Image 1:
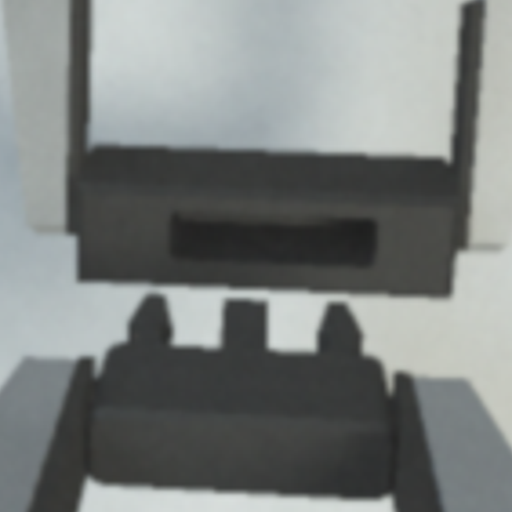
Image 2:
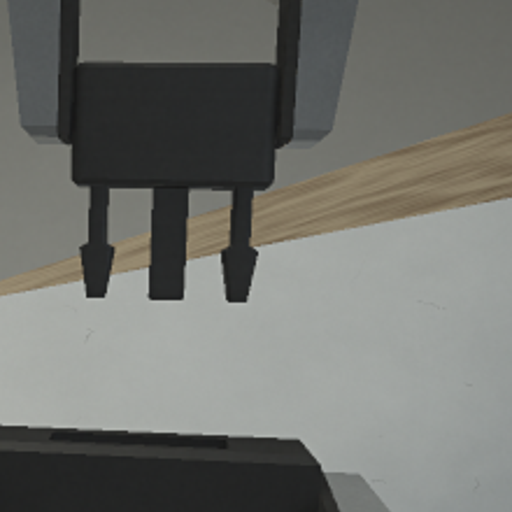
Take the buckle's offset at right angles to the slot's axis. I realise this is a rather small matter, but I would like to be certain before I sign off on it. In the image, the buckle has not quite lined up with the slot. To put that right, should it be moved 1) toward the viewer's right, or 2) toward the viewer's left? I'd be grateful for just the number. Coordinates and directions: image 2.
2
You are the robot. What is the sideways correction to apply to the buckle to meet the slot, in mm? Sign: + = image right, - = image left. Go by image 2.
-4.1 mm
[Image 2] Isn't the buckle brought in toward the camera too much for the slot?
No
